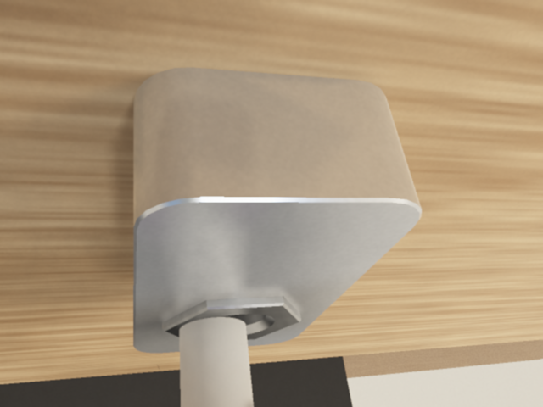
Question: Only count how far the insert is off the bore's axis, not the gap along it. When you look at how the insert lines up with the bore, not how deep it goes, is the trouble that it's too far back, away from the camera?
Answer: No
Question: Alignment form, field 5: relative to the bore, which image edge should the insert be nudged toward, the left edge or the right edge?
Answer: Right edge
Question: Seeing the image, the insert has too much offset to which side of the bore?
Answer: The left
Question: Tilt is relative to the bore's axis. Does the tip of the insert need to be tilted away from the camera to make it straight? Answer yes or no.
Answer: no
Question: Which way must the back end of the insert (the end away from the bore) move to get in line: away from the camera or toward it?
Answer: Away from the camera
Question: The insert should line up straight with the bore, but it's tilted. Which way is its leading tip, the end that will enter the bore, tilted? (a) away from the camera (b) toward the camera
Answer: a
